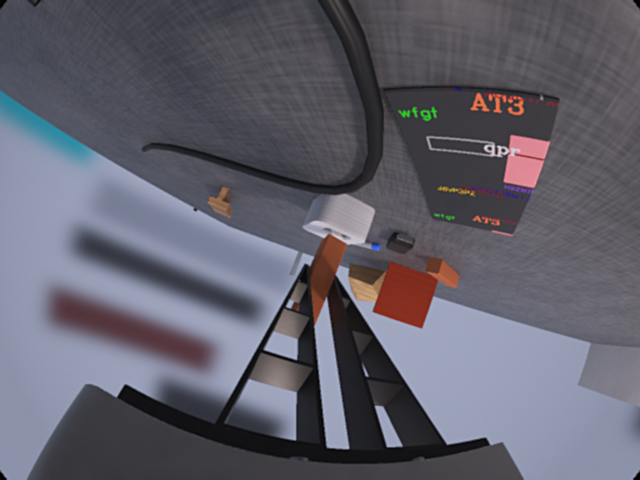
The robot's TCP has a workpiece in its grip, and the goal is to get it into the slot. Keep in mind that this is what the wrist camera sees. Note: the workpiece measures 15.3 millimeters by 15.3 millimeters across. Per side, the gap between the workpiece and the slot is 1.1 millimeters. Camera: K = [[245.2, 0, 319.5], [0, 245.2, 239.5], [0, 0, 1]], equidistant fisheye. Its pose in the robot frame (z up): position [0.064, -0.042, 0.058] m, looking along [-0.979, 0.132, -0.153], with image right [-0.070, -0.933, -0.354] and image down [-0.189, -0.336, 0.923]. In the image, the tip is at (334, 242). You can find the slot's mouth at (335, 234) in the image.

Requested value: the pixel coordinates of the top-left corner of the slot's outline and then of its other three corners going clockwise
(321, 230), (328, 228), (350, 238), (341, 239)

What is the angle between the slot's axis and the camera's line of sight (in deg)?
79°

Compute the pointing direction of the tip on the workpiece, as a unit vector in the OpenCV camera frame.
[0.37, -0.80, 0.47]

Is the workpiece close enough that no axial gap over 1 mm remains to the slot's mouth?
no

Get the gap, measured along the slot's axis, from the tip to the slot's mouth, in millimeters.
6.7 mm

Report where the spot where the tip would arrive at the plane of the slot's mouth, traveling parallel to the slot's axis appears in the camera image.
(337, 233)

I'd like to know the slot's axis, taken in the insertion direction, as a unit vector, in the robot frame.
[0.00, 0.00, -1.00]

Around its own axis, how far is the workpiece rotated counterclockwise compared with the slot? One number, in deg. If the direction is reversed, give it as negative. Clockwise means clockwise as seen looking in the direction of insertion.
3

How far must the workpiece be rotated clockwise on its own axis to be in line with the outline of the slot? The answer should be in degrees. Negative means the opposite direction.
3

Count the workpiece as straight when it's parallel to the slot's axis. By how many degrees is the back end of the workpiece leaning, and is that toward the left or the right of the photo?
2°, toward the left.

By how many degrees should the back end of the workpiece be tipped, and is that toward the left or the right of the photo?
2°, toward the right.

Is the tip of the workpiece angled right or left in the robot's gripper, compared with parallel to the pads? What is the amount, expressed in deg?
right, 7°

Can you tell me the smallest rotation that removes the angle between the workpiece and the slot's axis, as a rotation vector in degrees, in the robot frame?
[1, -19, 0]

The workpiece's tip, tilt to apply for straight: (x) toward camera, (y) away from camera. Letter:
x

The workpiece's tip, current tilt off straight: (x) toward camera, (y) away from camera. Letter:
y

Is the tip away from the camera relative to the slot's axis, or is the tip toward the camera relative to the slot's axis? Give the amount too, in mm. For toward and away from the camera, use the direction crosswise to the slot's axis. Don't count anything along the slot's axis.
Unclear from this view: probably between 6.0 mm toward and 9.0 mm away. A closer look or another angle would help.

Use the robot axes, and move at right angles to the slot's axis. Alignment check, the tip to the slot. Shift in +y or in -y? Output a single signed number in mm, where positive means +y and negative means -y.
1.5

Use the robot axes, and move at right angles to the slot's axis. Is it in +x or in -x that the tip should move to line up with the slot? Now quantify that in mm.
Can't tell exactly from this view: somewhere between 9.0 mm -x and 6.0 mm +x. I'd look again from closer, or from another side.

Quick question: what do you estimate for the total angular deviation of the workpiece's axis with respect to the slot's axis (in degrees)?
19°
